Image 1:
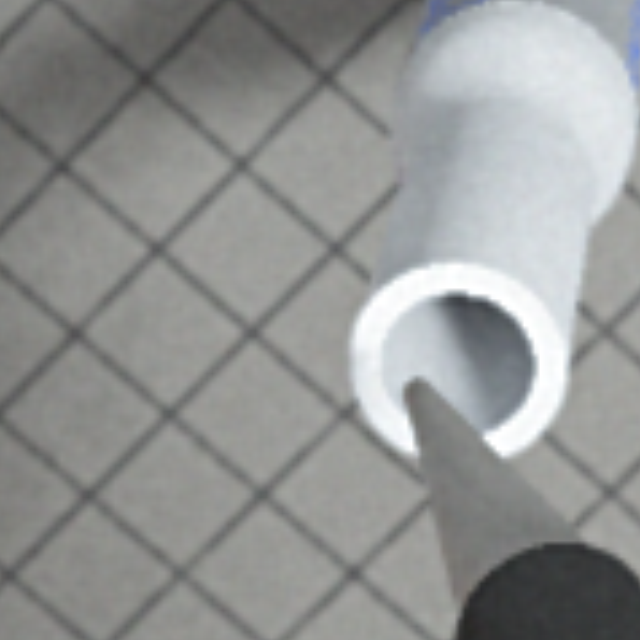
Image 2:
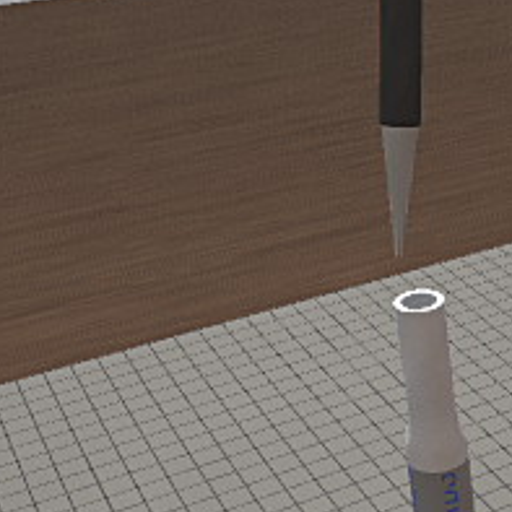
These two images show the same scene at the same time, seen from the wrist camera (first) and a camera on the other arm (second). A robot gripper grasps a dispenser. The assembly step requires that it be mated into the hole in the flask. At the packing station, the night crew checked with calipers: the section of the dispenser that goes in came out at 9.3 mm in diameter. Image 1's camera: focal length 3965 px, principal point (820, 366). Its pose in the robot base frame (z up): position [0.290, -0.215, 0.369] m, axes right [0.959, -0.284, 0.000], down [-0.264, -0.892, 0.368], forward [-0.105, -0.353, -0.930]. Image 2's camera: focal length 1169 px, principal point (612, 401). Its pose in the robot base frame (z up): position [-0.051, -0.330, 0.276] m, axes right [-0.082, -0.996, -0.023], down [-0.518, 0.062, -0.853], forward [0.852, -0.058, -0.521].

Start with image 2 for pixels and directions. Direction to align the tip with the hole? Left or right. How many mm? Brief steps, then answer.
Tip at (398, 255), hole at (418, 300)
Gap along the axis ≈ 13.8 mm
Pushed straight in, it lands at (404, 301)
Its miss has a component of 14.3 px left
Scale that way ≈ 3.68 px/mm
Offset = 14.3 / 3.68 = 3.9 mm
So: right, 3.9 mm

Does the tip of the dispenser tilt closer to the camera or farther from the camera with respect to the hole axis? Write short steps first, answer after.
If it were straight, the dispenser would be seen about 66° from end-on
It's seen about 82° from end-on
Its back end leans 82 - 66 = 16° farther from the camera, so its tip points closer to the camera
So: closer

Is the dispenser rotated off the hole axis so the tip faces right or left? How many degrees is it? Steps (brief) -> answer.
Tip at (398, 255)
50 mm back along its center line: (400, 62)
If it were straight, that would be at (374, 69)
The difference has a component of 26.7 px right
At about 4.02 px/mm, that's 26.7 / 4.02 = 6.6 mm
Its back end leans asin(6.6 / 50) = 8° that way, so its tip points left
So: left, 8°
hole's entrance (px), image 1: (458, 365)
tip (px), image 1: (416, 391)
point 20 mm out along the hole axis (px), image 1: (429, 488)
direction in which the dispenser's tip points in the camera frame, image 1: [-0.30, -0.37, 0.88]
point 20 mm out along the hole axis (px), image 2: (410, 233)
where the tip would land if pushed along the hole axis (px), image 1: (437, 310)

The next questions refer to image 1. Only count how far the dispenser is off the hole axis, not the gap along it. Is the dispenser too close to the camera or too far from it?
Too close

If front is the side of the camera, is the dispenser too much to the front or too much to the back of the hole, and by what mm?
Too much to the front, 3.3 mm.
